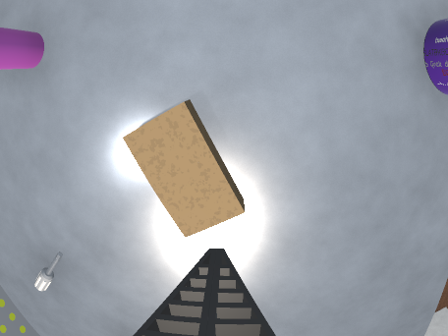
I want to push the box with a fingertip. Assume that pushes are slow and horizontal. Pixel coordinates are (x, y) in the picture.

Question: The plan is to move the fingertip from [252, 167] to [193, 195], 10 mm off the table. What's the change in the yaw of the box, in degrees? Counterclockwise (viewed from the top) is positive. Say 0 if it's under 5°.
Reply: -39
